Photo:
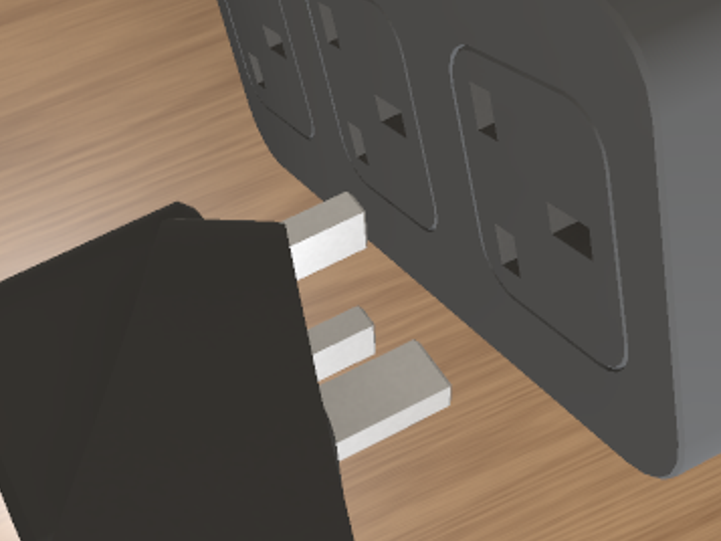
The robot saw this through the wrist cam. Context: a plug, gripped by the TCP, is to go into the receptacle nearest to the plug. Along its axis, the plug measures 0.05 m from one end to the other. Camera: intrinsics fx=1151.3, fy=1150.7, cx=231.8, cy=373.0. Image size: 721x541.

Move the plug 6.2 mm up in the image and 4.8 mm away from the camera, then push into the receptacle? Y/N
No. Roll the plug 19 deg counterclockwise, as seen from its back end. Then make that move, and guide it straight in.
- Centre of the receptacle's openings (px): [535, 209]
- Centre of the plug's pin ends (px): [403, 327]
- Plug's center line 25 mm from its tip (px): [220, 416]
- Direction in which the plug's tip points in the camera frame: [0.89, -0.43, 0.14]

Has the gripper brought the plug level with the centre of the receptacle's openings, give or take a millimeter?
No
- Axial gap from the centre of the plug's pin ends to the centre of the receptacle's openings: 24.1 mm
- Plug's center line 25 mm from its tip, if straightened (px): [220, 416]
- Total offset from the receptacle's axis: 7.8 mm
